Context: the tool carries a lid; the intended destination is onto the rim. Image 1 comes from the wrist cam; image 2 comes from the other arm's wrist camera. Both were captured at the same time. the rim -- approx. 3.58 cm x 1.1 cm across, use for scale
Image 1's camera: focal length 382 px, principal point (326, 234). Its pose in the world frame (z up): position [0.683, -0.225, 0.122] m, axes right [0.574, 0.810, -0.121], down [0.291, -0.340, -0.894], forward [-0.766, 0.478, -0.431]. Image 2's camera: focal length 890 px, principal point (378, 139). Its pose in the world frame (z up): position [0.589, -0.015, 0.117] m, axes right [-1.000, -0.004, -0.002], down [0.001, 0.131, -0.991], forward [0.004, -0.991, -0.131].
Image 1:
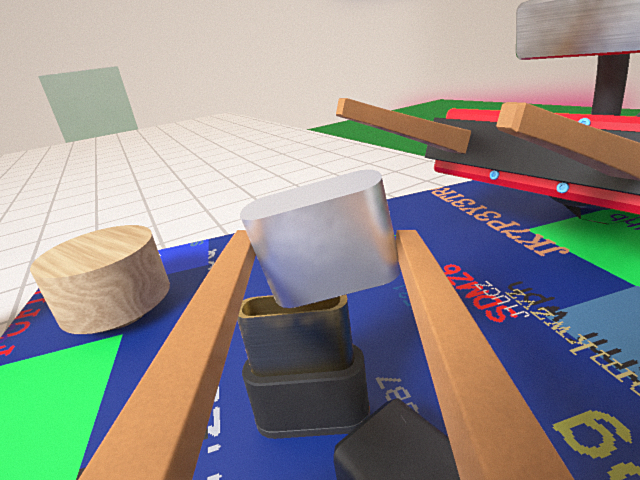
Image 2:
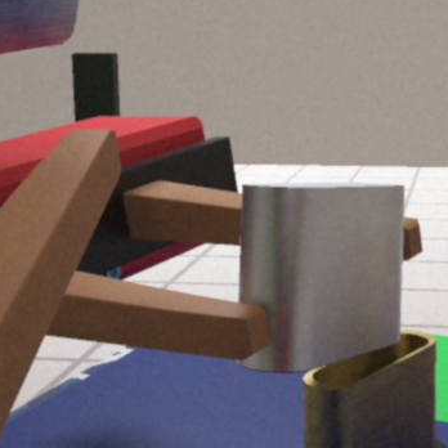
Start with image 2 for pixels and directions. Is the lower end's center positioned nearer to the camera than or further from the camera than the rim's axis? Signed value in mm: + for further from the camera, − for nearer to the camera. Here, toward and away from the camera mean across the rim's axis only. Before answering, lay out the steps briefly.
Image 2: lower end at (323, 350), rim at (373, 357)
Image 1: lower end at (337, 281), rim at (291, 303)
Let g be the gap along the axis, d the offset away from image 2's camera, and s the offset to the right in image 2
s ≈ -9.5 mm
In image 2 it looks 1.3 mm out along the axis: 0.93 g + 0.36 d + 0.01 s = 1.3
In image 1 it looks 15.2 mm across the axis (right is positive): -0.9 d - 0.44 s = 15.2
Solving: g = 6.2 mm, d = -12.2 mm
=> -12.2

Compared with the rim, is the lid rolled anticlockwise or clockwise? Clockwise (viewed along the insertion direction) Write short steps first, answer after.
Across its lower end, its midline runs from (291, 344) to (357, 356)
Matched to the rim, that would run from (293, 344) to (355, 357)
So it's rolled about 4° anticlockwise
=> anticlockwise

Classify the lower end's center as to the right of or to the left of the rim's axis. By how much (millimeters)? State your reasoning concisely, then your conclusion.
Lower end at (323, 350), rim at (373, 357)
Gap along the axis ≈ 6.2 mm
Pushed straight on, it lands at (323, 383)
Its miss has a component of 49.6 px to the left
Scale that way ≈ 5.24 px/mm
Offset = 49.6 / 5.24 = 9.5 mm
=> left, 9.5 mm

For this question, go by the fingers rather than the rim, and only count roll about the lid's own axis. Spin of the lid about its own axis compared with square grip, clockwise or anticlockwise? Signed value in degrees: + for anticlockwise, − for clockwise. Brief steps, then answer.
Across its lower end, its midline runs from (291, 344) to (357, 356)
Square in the fingers, that would run from (293, 344) to (355, 357)
So it's rolled about 4° anticlockwise
=> 4

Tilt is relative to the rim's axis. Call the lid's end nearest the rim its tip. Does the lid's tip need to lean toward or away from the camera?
It needs to lean away from the camera.

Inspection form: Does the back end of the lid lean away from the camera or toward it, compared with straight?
The back end leans 8° away from the camera.

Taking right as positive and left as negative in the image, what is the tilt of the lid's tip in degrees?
-2°
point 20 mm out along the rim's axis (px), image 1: (280, 247)
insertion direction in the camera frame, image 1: [0.12, 0.89, 0.43]
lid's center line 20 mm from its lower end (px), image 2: (327, 241)
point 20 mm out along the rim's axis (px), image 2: (373, 258)
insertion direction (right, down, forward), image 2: [0.00, 0.99, 0.13]
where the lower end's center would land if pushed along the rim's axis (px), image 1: (339, 298)
